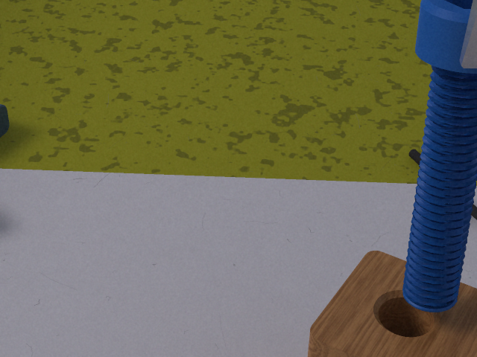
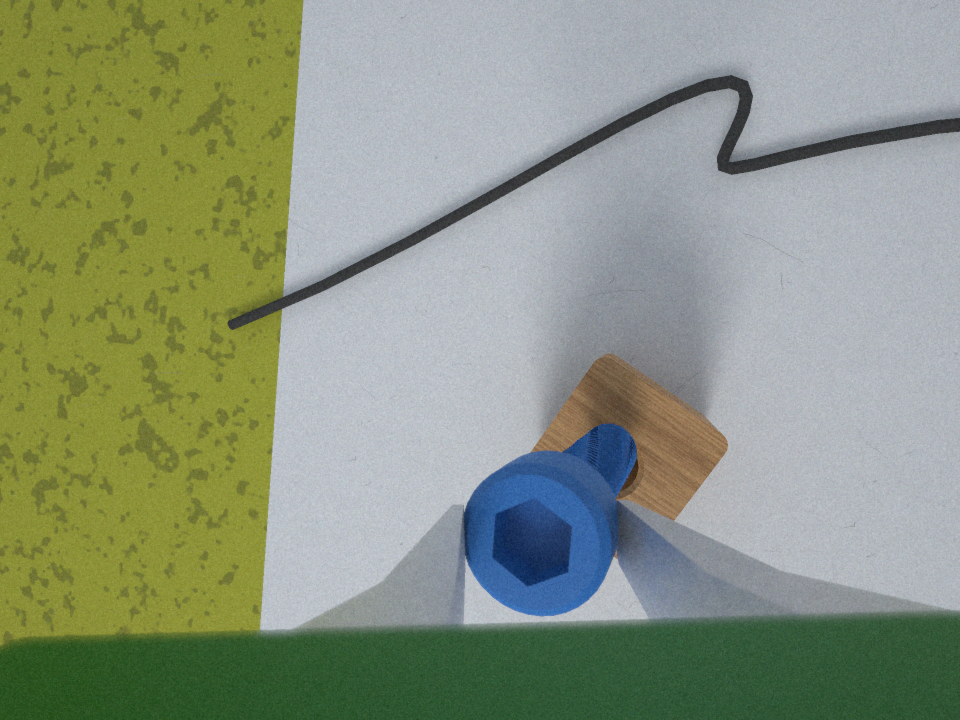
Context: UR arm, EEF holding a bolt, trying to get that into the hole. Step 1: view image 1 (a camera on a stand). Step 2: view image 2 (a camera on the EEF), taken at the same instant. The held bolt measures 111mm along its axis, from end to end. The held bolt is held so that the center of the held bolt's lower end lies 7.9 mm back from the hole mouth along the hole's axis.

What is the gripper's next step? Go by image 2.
Tilt the bolt's back end 6° right, pivoting on its tip. Shift the bolt 7.2 mm down in the image. Then push it straight in.
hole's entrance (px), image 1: [406, 312]
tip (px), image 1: [429, 296]
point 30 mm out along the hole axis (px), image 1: [418, 251]
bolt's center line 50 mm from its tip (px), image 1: [447, 177]
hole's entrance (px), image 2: [609, 466]
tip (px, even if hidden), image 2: [609, 450]
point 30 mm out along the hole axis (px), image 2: [607, 483]
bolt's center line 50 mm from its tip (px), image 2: [585, 479]
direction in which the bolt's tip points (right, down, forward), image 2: [0.32, -0.03, 0.95]
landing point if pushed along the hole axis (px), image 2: [610, 447]
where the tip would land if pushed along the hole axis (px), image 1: [426, 312]

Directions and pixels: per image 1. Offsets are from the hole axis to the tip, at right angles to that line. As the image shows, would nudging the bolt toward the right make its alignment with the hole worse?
Yes

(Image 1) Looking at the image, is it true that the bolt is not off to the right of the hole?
No
